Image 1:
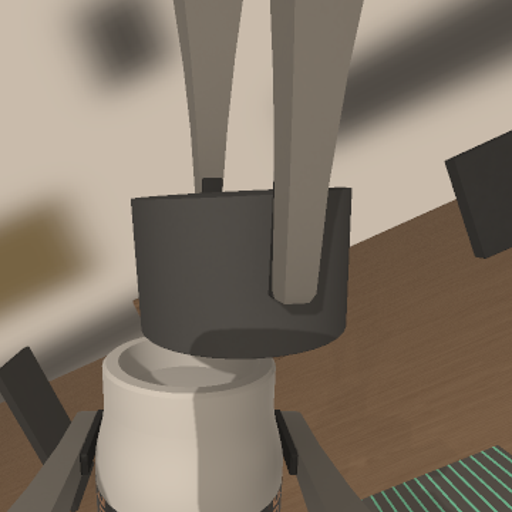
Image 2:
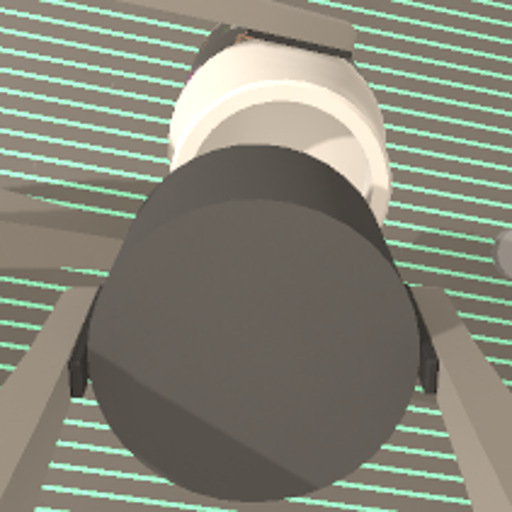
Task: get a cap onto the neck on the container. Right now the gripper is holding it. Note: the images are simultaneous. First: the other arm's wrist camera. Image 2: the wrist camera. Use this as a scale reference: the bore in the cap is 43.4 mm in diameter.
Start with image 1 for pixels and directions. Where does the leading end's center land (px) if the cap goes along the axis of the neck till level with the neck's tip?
(239, 360)
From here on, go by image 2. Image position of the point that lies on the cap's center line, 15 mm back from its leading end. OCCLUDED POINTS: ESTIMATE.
(254, 308)
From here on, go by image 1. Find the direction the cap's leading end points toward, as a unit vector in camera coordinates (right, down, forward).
[0.05, 0.96, 0.26]
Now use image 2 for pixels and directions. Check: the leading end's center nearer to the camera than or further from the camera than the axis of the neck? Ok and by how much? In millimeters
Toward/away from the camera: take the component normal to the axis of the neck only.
11.5 mm further
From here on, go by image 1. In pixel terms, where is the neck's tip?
(188, 357)
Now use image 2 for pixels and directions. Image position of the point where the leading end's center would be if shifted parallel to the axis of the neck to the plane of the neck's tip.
(255, 246)
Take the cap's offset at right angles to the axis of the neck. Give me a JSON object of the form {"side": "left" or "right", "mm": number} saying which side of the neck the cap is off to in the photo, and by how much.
{"side": "left", "mm": 5.1}
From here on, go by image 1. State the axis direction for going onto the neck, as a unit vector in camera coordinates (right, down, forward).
[0.00, 0.97, 0.25]
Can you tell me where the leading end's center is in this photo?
(240, 321)
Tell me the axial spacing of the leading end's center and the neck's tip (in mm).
9.9
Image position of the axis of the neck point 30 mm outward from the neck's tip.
(188, 236)
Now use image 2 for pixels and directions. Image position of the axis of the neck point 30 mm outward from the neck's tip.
(286, 261)
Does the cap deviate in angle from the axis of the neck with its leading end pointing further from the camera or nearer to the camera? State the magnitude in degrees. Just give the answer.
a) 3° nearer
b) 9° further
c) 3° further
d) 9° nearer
c
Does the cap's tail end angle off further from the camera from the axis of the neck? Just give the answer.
No
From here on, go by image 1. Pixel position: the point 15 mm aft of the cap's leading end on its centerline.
(239, 259)
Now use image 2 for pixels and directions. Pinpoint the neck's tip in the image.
(280, 189)
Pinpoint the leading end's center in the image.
(255, 270)
